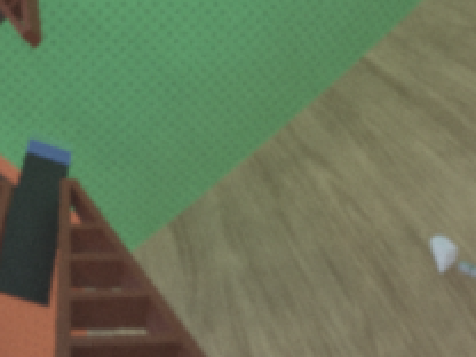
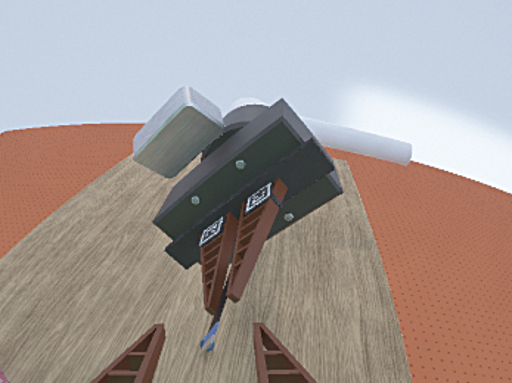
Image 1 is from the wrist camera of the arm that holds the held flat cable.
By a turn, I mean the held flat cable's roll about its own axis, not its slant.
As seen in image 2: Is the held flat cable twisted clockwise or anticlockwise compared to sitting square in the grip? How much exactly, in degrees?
20 degrees anticlockwise
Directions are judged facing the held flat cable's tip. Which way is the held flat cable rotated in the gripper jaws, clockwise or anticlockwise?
anticlockwise
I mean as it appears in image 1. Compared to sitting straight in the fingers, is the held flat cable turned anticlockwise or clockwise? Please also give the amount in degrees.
20 degrees clockwise
